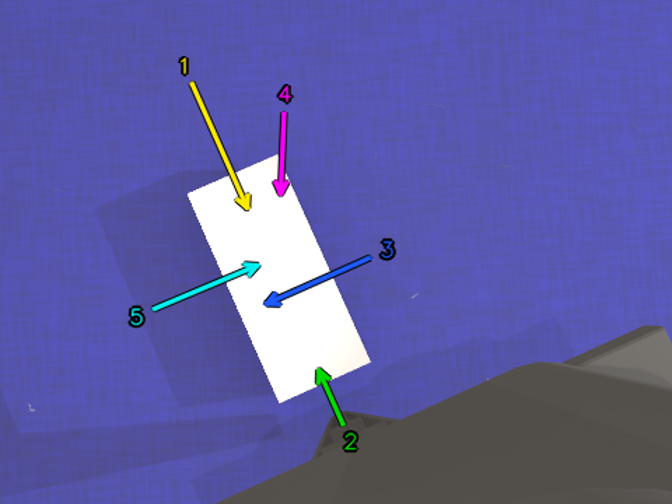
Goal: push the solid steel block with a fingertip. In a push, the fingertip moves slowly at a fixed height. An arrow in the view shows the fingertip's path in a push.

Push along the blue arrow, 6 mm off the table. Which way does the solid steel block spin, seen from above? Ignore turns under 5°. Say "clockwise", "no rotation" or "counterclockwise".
clockwise

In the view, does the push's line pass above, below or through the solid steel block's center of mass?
Below it

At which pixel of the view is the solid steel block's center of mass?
[277, 278]

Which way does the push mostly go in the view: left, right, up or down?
left
